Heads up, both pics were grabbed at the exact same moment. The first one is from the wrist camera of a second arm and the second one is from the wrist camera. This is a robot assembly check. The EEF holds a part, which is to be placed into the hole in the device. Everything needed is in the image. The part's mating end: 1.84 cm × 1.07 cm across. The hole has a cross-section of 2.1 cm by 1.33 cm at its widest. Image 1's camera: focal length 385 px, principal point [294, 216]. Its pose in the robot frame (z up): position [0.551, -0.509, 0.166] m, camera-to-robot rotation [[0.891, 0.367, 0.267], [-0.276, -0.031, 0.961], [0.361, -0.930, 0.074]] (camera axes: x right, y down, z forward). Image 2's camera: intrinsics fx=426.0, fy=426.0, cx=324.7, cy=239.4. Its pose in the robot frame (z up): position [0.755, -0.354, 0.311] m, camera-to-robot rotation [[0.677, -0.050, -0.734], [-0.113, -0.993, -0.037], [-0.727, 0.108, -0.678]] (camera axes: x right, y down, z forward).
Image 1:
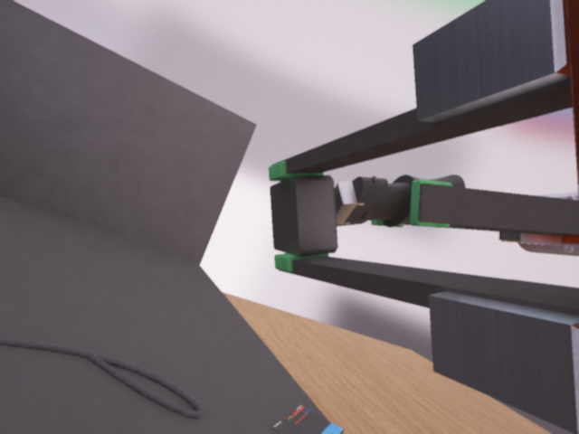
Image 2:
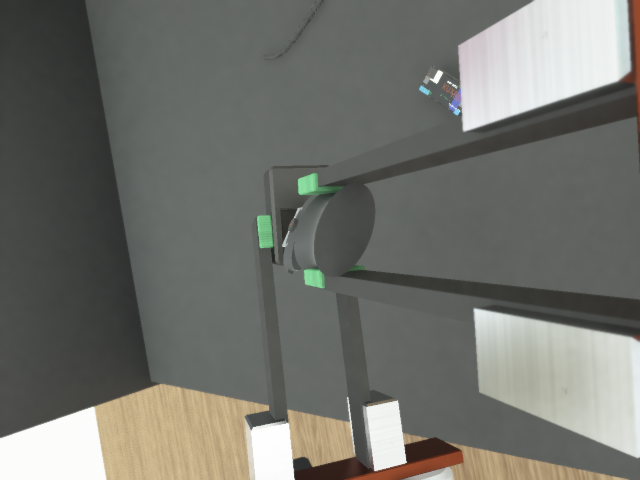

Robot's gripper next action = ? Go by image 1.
Twist the part 27.6° counterclockwise, as seen from its rear end. Then guide it straight in.
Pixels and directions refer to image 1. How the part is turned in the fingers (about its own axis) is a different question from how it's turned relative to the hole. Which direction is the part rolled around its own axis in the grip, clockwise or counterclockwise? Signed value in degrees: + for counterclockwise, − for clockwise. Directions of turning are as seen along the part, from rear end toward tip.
-27.6
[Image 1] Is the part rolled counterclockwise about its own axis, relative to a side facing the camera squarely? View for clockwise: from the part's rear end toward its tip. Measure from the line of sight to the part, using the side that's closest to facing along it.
No
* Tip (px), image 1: [333, 203]
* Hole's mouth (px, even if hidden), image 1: [323, 204]
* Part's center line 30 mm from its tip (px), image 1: [396, 202]
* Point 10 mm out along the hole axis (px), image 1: [345, 203]
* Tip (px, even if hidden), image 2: [300, 231]
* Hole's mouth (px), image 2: [297, 232]
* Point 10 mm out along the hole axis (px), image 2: [303, 231]
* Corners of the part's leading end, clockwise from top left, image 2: [297, 209], [317, 218], [302, 254], [282, 245]
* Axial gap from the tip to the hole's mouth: 5 mm
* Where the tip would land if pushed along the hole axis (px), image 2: [297, 232]
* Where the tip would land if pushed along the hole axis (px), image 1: [323, 204]
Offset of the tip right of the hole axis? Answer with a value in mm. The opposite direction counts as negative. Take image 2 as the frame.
0
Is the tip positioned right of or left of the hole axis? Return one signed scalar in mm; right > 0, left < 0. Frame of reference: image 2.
0
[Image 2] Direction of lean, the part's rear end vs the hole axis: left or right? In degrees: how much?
Right, 1.7°
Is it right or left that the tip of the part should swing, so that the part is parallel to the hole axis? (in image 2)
Right
